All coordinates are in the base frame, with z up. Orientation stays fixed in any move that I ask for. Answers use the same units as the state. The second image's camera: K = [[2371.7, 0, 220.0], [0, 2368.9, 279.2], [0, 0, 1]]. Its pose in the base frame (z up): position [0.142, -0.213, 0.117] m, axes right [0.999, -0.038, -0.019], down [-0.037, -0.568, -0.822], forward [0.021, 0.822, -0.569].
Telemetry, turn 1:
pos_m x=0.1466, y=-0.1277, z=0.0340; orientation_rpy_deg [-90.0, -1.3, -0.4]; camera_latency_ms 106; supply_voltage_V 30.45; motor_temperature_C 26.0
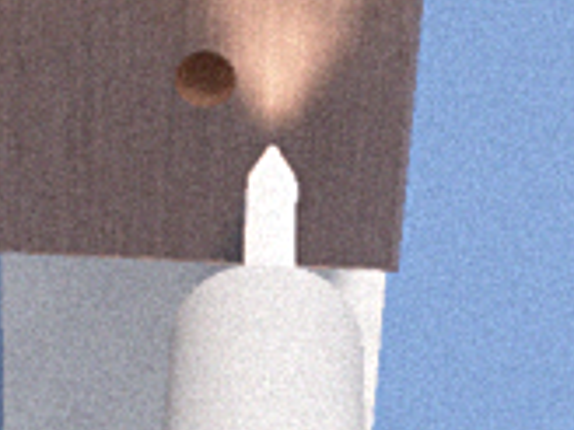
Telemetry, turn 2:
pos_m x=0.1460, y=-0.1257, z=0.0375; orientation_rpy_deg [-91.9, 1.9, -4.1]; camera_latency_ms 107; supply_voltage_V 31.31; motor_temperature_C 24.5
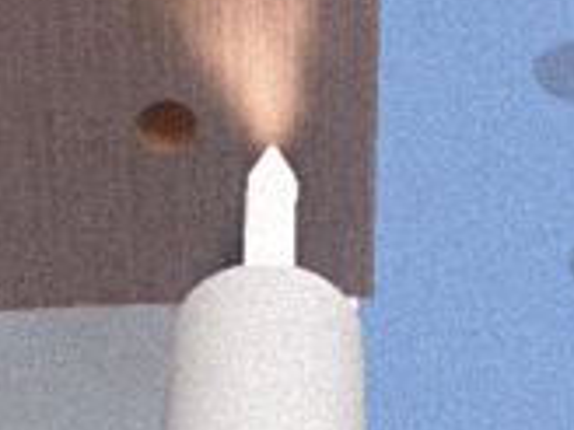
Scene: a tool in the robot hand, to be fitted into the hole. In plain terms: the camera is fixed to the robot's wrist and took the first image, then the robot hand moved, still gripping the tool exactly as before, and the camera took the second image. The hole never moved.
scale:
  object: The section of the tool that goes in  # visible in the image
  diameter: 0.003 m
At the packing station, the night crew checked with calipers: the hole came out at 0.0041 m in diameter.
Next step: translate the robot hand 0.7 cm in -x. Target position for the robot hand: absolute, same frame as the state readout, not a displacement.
x=0.1390, y=-0.1257, z=0.0375
